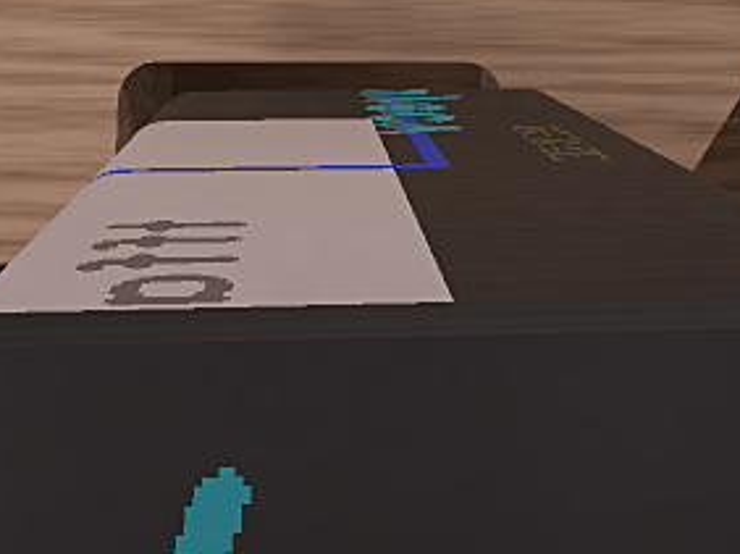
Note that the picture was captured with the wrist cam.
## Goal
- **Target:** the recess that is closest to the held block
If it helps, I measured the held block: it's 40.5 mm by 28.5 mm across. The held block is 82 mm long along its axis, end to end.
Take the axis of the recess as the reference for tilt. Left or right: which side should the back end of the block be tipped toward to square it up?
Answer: Left
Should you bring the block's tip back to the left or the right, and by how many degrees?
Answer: The right, 3.2°
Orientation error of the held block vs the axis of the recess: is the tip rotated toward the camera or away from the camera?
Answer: Away
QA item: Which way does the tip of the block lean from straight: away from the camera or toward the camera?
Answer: The tip leans 6.4° away from the camera.
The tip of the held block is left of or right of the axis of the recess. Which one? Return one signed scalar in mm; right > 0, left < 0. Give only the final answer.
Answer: 5.7
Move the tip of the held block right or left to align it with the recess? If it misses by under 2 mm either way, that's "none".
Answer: Left
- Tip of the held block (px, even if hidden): [359, 244]
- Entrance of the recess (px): [308, 208]
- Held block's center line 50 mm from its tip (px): [399, 434]
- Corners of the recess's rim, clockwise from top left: [119, 62], [501, 62], [506, 362], [107, 362]
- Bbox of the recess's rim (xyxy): [107, 62, 506, 362]
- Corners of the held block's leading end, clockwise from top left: [167, 99], [549, 95], [560, 394], [153, 406]
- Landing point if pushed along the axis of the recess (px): [362, 211]
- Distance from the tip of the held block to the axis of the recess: 5.8 mm
